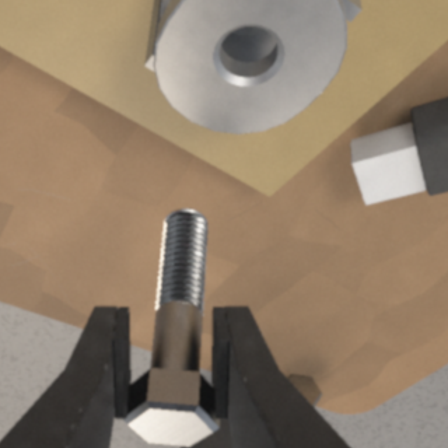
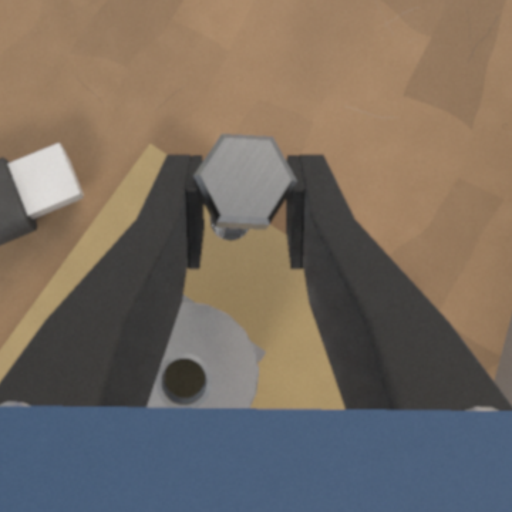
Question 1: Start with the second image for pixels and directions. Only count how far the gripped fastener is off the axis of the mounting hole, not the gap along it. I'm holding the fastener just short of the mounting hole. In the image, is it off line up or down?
up
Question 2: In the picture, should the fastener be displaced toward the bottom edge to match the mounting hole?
Yes
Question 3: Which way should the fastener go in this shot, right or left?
It should go left.
